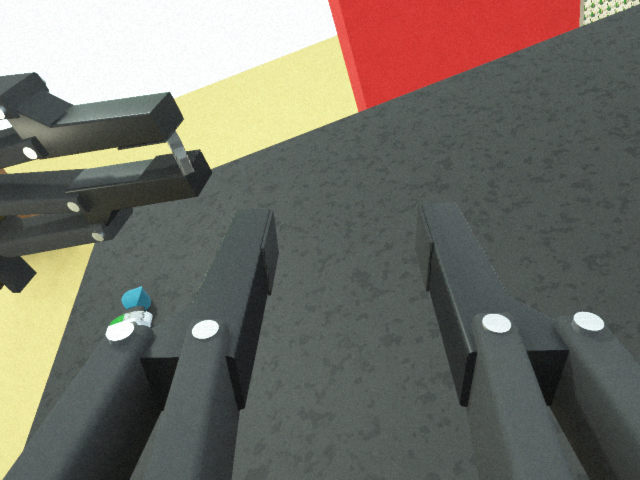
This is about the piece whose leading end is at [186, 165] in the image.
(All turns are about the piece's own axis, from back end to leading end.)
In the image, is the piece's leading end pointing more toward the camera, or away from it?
toward
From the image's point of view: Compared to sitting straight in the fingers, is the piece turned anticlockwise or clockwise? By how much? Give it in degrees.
5 deg clockwise
